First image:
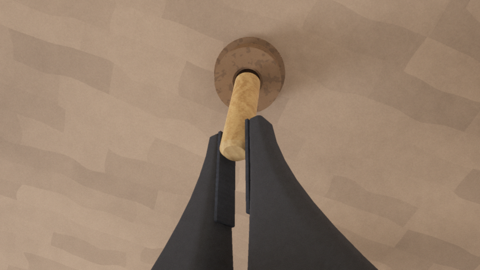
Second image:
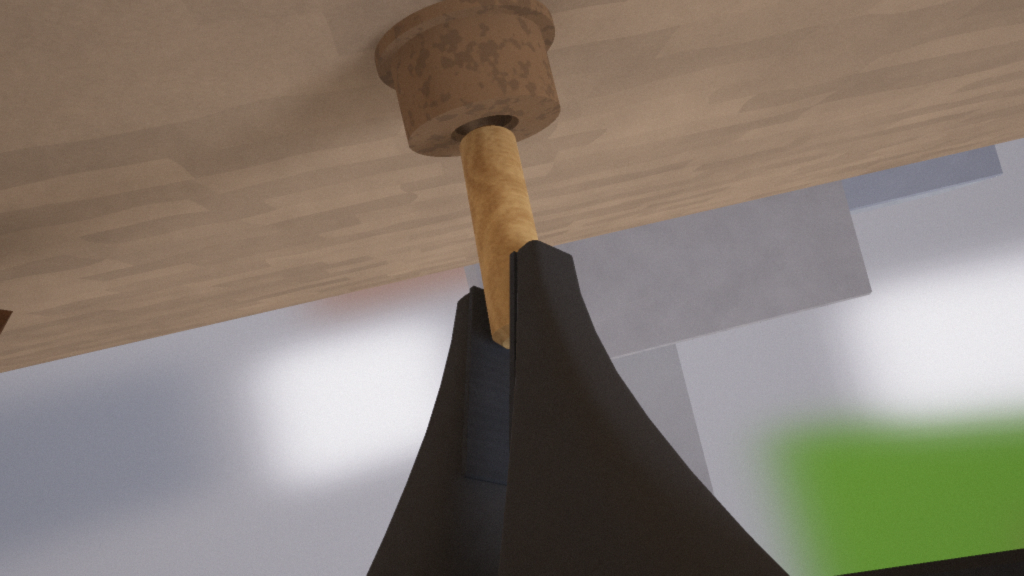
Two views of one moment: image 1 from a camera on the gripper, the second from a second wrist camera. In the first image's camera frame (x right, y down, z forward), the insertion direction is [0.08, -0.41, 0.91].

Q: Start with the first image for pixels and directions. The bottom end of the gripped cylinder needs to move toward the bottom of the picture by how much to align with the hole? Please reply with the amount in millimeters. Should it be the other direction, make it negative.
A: 1
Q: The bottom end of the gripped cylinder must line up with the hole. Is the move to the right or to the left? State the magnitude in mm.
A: 0 mm
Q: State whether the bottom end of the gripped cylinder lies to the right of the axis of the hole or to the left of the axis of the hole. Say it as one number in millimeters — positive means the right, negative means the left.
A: 0
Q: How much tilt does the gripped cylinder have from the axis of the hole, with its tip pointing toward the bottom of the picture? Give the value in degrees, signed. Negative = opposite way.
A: -22
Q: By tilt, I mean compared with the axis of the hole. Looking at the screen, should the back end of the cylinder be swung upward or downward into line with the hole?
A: upward
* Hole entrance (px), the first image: (247, 81)
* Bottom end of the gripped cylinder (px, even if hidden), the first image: (248, 81)
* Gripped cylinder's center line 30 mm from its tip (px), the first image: (236, 145)
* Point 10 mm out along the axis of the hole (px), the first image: (245, 89)
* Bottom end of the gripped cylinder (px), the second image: (486, 138)
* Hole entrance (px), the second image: (485, 129)
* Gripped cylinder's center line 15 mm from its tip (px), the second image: (503, 222)
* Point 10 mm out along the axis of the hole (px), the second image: (500, 193)
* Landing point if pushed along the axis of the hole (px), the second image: (484, 130)
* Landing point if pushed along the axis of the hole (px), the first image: (248, 80)
